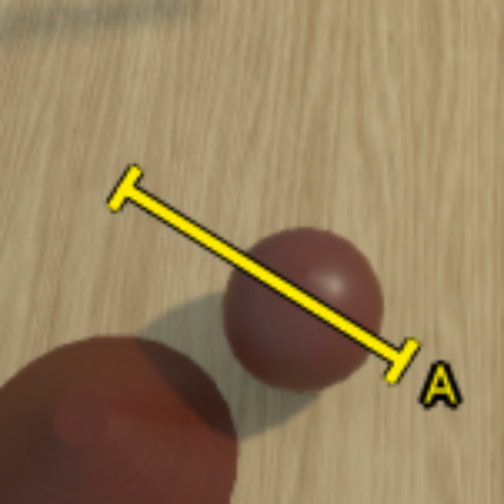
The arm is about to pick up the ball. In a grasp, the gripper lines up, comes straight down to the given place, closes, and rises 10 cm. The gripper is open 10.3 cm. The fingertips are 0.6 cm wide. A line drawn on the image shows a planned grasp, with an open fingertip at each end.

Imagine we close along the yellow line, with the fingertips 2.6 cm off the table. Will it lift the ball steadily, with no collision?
Yes.
